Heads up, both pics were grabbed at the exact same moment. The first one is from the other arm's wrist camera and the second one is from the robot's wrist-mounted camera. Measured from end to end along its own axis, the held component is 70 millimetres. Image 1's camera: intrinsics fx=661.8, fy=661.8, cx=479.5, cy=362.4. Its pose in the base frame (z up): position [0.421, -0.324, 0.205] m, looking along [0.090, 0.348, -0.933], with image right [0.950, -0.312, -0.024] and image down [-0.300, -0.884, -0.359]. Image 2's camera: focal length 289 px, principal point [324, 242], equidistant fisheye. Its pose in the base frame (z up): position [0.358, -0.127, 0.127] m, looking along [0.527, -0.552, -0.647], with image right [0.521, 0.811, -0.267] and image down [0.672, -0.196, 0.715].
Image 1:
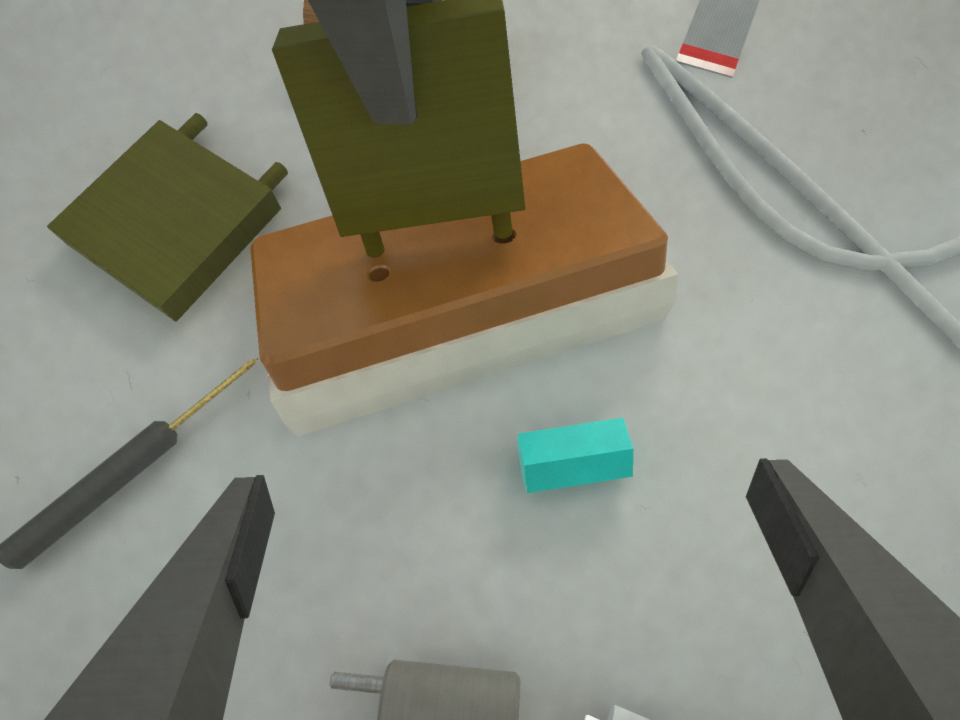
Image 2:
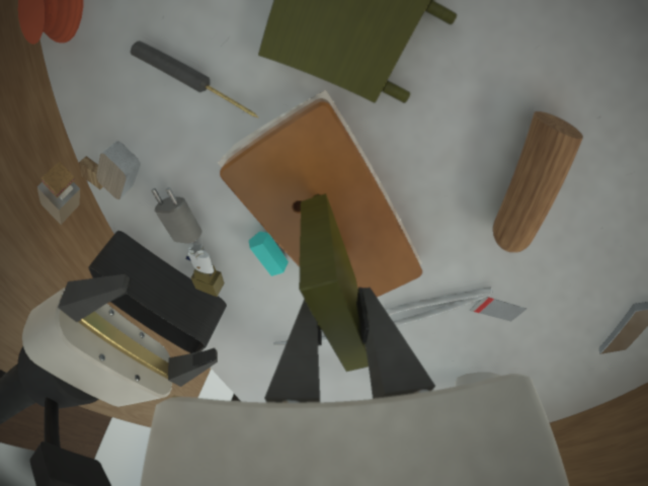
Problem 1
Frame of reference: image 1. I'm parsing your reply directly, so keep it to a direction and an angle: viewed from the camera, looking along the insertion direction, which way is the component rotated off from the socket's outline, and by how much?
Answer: clockwise 13.6°
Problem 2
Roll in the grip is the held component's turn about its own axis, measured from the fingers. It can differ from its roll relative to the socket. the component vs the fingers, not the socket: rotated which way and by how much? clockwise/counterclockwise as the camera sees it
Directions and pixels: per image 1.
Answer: counterclockwise, 17.8°
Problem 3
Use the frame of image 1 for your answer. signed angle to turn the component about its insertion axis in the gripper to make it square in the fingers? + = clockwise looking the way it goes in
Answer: +17.8°
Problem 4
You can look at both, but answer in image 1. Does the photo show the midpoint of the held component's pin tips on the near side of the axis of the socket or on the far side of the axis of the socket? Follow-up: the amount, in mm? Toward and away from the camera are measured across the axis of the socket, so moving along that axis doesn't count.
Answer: 5.7 mm to the far side
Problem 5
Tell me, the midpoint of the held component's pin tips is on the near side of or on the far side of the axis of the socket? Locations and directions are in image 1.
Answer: far side
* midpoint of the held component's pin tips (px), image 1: [439, 243]
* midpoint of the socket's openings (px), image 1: [442, 254]
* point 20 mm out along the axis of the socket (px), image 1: [429, 201]
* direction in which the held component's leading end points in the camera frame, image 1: [0.14, 0.66, 0.74]
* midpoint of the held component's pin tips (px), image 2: [329, 230]
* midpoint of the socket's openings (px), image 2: [320, 234]
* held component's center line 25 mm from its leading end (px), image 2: [333, 259]
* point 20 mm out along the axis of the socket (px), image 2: [322, 257]
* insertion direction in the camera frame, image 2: [-0.05, -0.59, 0.81]
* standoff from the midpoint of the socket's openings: 0.1 mm
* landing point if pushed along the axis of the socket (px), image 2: [329, 230]
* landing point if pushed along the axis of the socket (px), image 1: [439, 243]
